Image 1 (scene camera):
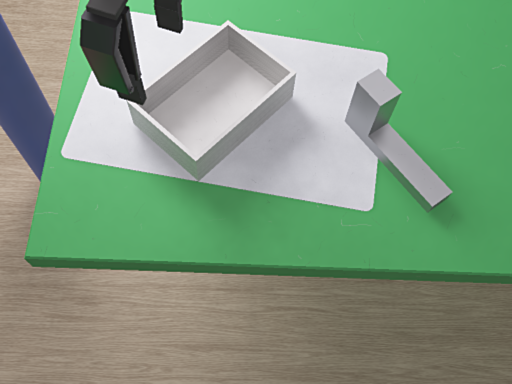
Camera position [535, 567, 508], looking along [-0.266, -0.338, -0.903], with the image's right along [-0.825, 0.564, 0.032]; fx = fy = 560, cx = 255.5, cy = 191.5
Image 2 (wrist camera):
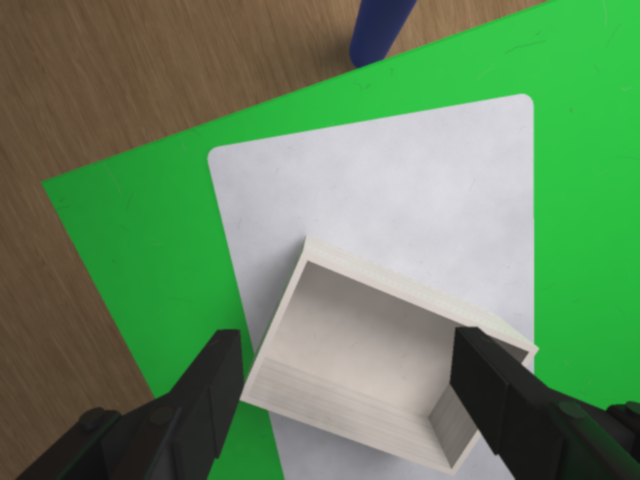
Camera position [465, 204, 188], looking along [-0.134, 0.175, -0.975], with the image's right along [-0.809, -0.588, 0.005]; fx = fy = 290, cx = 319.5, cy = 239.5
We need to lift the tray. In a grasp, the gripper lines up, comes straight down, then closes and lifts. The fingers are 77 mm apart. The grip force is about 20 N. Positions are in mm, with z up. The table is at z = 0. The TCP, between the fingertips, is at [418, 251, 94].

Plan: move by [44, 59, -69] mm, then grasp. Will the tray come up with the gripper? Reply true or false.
false

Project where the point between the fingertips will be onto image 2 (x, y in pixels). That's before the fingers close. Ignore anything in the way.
[222, 319]

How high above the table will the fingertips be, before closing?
24 mm
